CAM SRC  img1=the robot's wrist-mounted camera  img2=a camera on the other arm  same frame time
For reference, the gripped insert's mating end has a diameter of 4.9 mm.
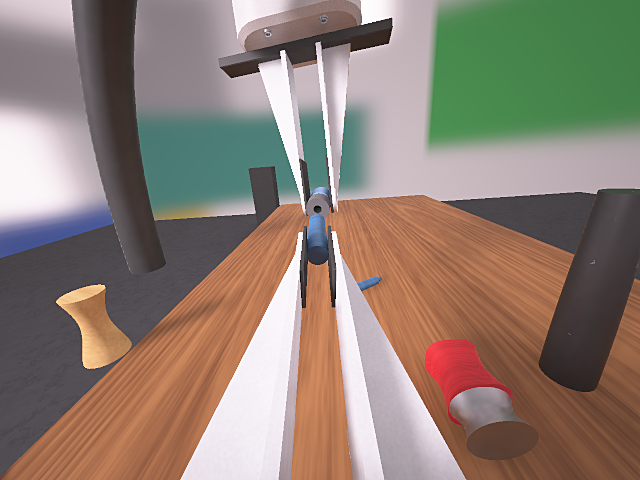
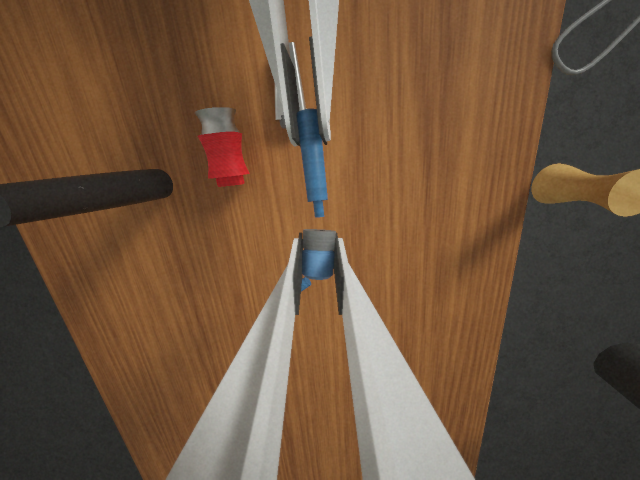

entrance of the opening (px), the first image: (317, 209)
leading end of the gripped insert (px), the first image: (317, 216)
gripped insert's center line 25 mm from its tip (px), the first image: (317, 232)
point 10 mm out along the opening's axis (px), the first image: (315, 215)
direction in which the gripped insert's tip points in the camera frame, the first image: [-0.01, -0.49, 0.87]
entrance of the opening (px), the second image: (319, 230)
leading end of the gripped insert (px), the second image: (319, 217)
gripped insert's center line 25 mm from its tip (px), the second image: (313, 167)
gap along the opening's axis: 7 mm
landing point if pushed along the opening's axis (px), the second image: (318, 230)
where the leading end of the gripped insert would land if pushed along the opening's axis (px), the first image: (318, 212)
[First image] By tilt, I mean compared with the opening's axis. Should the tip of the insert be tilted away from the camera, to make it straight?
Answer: No
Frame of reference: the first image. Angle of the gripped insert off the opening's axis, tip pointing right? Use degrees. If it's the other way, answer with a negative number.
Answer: -8
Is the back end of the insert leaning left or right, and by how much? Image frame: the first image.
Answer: Right, 8°
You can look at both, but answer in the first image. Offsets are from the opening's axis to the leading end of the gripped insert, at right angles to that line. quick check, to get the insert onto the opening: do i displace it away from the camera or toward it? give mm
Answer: toward the camera, 2 mm
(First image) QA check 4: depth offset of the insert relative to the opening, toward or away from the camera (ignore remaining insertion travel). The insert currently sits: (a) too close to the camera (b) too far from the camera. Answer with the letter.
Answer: b
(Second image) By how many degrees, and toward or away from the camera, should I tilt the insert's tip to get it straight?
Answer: 2 degrees, toward the camera.
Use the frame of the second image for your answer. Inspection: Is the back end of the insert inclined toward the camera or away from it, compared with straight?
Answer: The back end is inclined 2° toward the camera.
